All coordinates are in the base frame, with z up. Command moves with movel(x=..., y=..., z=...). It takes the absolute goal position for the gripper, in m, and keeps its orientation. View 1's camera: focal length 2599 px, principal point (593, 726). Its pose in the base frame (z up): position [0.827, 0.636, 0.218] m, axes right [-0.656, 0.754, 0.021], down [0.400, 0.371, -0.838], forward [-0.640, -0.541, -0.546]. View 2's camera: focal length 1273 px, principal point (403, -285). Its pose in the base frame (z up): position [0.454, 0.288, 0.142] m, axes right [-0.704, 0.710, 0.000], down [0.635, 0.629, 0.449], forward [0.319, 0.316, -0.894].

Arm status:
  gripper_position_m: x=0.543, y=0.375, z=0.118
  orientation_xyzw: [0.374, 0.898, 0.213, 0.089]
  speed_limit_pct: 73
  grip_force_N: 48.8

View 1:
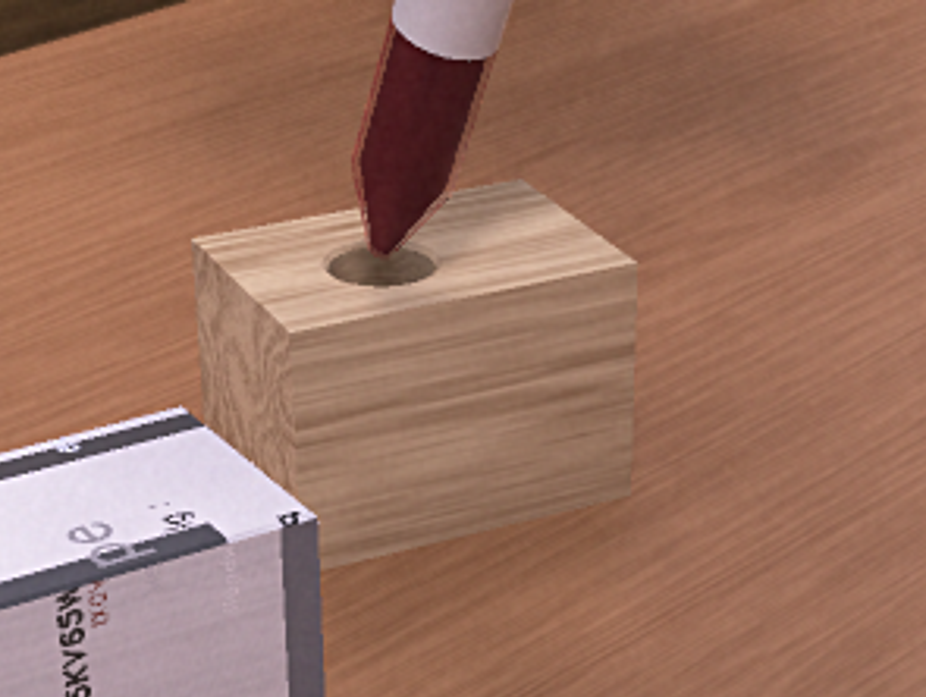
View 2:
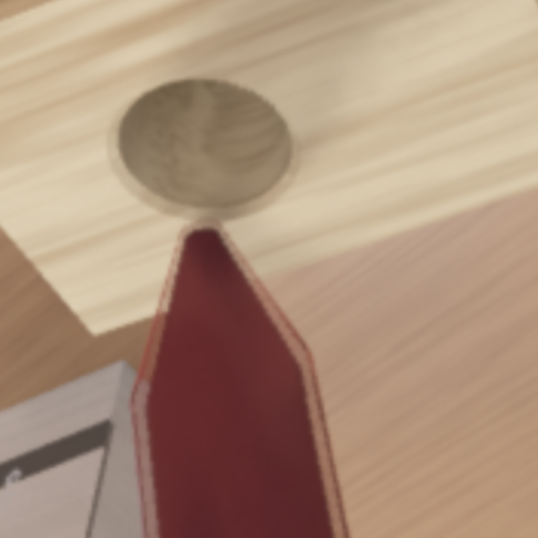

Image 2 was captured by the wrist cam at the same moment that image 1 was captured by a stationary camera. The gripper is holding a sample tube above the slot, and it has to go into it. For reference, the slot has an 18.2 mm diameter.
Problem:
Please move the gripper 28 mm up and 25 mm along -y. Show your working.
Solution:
Now at x=0.543, y=0.375, z=0.118
Move by x=0.000, y=-0.025, z=0.028
x: 0.543 + 0.000 = 0.543
y: 0.375 - 0.025 = 0.350
z: 0.118 + 0.028 = 0.146
=> movel(x=0.543, y=0.350, z=0.146)
